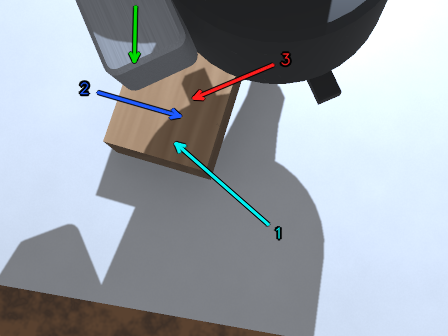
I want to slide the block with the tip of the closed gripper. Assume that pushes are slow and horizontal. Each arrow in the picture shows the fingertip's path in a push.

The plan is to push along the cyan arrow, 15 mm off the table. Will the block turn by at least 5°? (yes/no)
yes
